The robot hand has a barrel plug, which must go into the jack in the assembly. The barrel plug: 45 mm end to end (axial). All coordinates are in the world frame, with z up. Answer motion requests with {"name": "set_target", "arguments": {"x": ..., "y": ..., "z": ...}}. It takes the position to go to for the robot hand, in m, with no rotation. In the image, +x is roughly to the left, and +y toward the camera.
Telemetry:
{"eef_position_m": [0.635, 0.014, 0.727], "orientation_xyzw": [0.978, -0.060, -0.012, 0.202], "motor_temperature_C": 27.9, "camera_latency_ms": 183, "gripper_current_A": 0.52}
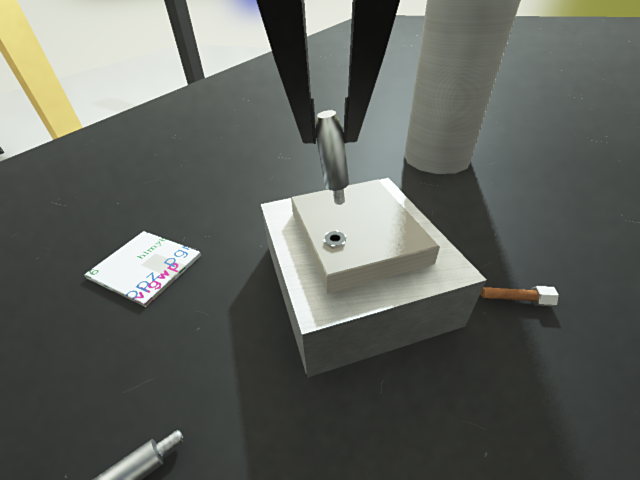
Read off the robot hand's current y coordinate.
0.014 m
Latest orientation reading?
[0.978, -0.060, -0.012, 0.202]
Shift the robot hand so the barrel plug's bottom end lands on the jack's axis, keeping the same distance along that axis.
{"name": "set_target", "arguments": {"x": 0.638, "y": 0.015, "z": 0.727}}
